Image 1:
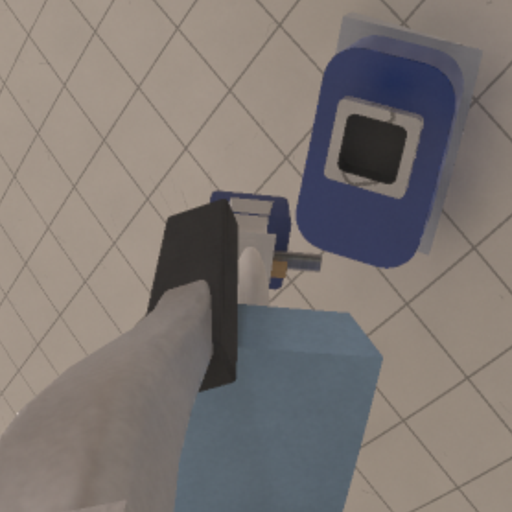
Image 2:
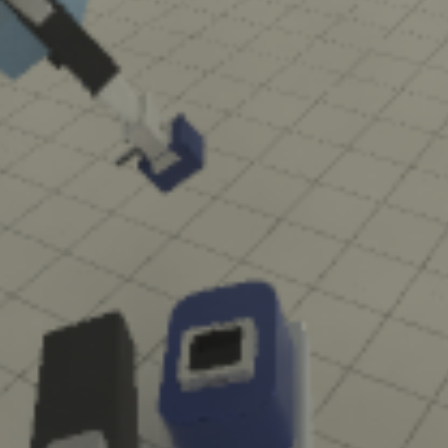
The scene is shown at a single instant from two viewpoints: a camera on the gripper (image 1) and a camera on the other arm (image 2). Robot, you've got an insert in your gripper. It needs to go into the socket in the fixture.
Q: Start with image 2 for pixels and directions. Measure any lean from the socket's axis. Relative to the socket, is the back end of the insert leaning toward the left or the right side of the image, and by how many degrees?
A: Toward the left side, 21 degrees

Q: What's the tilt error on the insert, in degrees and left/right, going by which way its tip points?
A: 21° right

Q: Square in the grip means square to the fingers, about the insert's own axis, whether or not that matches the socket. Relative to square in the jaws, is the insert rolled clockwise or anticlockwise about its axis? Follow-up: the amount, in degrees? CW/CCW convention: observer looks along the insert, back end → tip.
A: 26° clockwise

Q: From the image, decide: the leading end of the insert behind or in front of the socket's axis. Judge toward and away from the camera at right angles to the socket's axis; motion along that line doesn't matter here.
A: In front

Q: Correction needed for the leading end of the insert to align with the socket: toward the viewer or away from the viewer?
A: Away

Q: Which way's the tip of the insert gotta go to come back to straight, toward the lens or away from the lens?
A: Away

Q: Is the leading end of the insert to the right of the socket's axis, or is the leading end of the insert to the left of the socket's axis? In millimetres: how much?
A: 10.0 mm right

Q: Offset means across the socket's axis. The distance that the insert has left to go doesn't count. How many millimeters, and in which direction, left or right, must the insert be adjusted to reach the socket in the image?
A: 10.0 mm, left
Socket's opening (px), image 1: (371, 149)
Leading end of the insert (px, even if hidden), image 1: (246, 227)
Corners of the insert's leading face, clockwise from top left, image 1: (213, 190), (287, 197), (277, 262), (206, 256)
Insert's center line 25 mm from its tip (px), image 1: (246, 296)
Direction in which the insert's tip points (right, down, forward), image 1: [0.02, -0.31, 0.95]
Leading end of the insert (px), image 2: (184, 166)
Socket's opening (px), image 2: (215, 349)
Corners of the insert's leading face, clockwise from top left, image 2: (165, 166), (205, 139), (205, 167), (163, 195)
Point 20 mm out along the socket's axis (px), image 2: (195, 298)
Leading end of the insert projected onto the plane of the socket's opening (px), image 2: (250, 343)
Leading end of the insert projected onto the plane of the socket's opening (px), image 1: (333, 137)

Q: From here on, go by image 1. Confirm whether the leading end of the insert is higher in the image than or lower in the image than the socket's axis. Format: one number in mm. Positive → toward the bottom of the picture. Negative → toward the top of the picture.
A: -1.9

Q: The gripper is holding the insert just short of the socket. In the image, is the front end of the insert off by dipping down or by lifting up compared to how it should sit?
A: up
